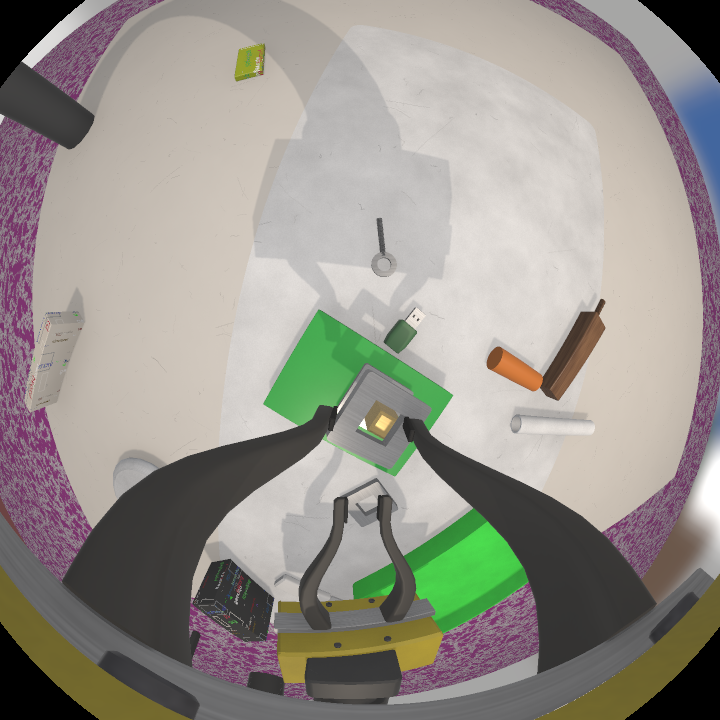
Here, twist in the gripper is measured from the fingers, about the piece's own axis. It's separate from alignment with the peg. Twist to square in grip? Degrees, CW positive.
-24°

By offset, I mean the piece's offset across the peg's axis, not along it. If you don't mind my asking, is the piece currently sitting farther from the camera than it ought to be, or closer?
closer

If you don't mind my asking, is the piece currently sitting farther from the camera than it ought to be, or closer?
closer

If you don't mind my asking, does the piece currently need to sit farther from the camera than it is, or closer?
farther

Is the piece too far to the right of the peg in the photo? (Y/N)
N

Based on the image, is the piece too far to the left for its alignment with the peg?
Yes

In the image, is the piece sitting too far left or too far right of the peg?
Left

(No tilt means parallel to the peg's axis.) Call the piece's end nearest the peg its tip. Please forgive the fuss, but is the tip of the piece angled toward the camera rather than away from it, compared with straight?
Yes

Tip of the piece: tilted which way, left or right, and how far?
6° to the left

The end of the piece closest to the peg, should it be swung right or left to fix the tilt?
It should be swung right.

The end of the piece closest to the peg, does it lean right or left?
It leans left.
